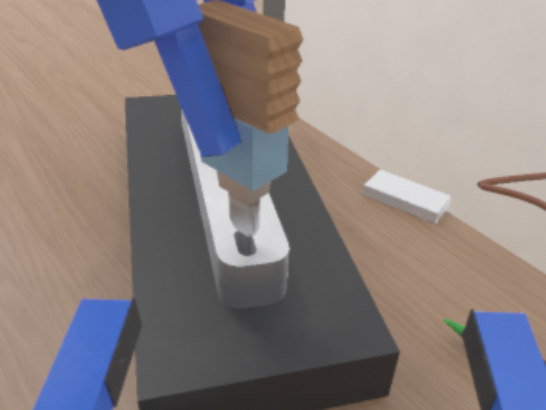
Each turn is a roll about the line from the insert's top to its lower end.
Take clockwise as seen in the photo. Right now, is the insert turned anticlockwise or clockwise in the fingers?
clockwise
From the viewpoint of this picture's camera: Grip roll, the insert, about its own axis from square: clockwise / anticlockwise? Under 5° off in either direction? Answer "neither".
clockwise
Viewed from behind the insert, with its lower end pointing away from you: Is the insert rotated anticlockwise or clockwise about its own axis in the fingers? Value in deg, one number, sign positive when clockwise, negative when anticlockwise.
12
